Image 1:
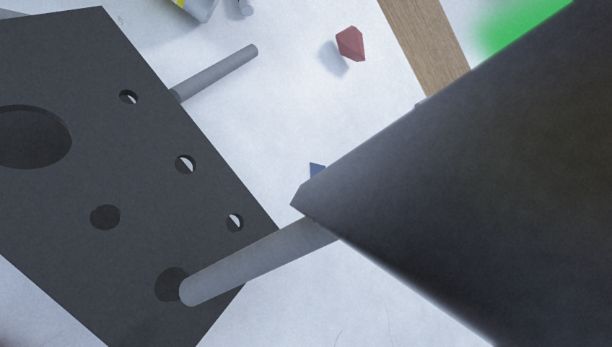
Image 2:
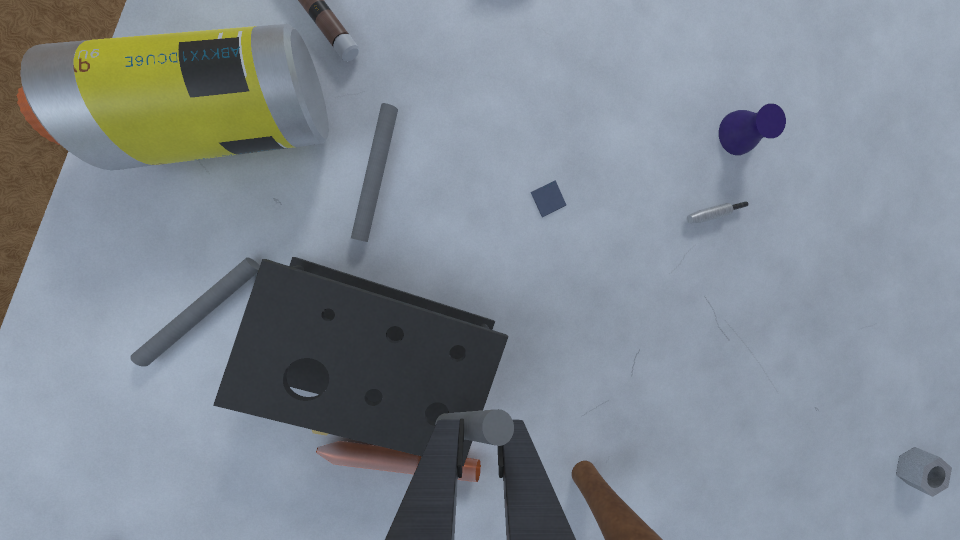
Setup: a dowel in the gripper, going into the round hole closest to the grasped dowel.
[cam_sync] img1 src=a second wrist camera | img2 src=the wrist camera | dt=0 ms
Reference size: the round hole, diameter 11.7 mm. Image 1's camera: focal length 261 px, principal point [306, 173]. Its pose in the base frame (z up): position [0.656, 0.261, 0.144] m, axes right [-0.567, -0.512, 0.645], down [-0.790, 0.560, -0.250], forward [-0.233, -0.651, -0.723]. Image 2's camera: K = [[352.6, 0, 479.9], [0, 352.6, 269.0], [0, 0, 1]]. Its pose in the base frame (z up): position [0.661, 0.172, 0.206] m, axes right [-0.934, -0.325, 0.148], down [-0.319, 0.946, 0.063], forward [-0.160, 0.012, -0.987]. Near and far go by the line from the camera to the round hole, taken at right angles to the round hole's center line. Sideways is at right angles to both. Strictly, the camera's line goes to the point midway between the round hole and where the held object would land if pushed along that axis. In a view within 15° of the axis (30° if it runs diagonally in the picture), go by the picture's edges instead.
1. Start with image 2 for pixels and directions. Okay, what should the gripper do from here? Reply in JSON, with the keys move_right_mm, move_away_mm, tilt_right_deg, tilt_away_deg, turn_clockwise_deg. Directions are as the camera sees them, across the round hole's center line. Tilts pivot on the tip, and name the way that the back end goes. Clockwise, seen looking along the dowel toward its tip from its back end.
{"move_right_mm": -3.6, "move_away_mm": -0.5, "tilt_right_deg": -10, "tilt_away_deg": 25, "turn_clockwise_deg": 0}

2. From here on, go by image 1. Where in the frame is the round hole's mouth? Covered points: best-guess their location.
[173, 284]

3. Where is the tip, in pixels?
[191, 291]

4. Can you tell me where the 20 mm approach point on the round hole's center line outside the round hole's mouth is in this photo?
[192, 288]

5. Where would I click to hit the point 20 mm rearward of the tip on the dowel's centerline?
[235, 269]

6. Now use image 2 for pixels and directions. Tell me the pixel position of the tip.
[445, 424]

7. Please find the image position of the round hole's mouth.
[436, 414]

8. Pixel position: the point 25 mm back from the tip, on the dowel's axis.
[457, 424]

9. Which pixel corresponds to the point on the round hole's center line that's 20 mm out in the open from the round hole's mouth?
[438, 436]

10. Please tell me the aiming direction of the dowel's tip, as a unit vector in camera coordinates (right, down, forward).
[-0.28, 0.38, 0.88]

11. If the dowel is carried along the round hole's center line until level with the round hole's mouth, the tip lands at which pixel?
[444, 414]

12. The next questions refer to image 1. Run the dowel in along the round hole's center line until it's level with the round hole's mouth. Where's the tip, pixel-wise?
[182, 289]
